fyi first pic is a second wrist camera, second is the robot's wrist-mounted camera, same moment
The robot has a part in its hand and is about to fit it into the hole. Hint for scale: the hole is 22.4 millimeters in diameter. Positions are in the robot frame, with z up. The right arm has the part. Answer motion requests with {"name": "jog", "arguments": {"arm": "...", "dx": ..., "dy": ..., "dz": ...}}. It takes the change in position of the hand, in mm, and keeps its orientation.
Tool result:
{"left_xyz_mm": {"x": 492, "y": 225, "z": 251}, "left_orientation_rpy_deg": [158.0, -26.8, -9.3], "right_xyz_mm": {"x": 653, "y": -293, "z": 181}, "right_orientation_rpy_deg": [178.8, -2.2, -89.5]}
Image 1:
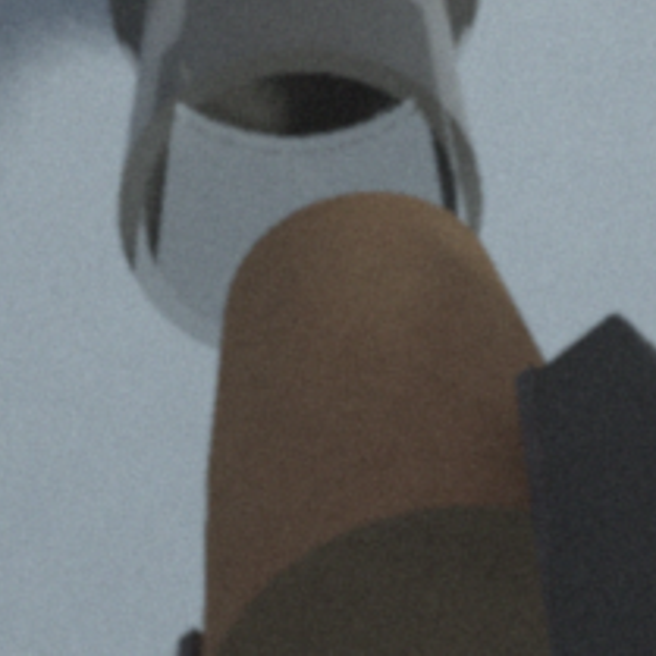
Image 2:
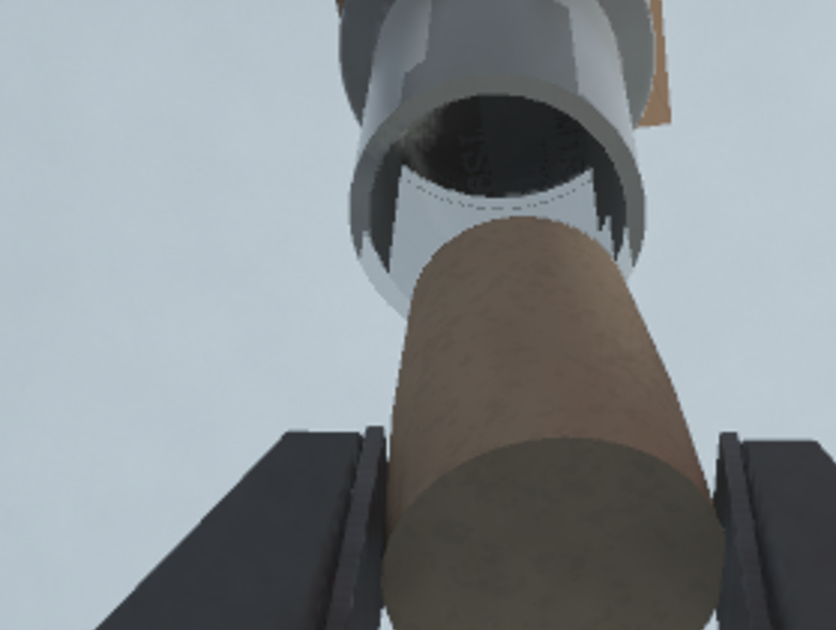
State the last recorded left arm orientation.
[158.0, -26.8, -9.3]

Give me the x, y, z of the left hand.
{"x": 492, "y": 225, "z": 251}
